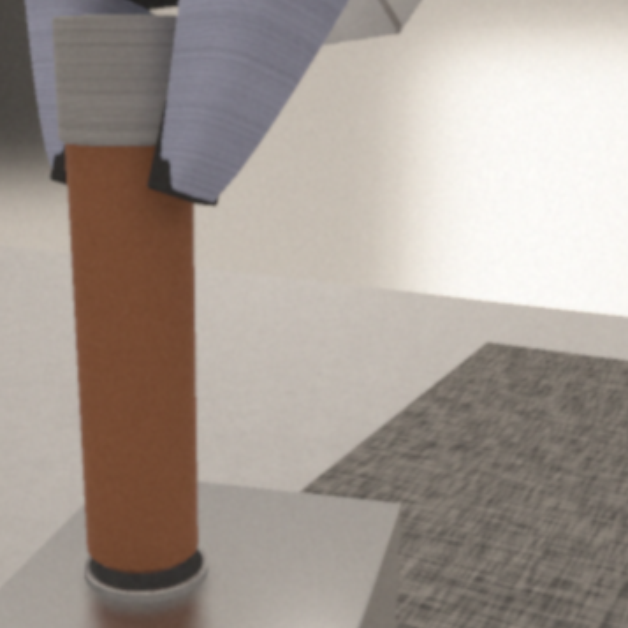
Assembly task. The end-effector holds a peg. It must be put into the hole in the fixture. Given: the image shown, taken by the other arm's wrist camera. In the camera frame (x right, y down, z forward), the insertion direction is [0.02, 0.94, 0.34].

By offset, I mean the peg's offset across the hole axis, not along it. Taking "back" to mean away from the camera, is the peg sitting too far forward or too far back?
too far back
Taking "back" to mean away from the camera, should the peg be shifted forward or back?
forward
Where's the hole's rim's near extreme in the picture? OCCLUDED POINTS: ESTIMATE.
[147, 590]
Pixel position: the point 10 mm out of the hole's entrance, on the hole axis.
[144, 527]
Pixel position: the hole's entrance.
[146, 561]
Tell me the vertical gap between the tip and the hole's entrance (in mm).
1.4 mm
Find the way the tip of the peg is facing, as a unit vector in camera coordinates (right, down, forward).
[0.00, 0.94, 0.33]
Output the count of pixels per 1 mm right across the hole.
3.8
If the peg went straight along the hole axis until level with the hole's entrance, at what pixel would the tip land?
[143, 555]
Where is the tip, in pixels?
[143, 550]
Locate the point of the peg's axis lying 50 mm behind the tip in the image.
[137, 372]
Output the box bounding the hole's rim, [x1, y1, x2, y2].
[89, 536, 203, 590]
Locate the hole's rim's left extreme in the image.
[89, 565]
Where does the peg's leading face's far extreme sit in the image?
[142, 529]
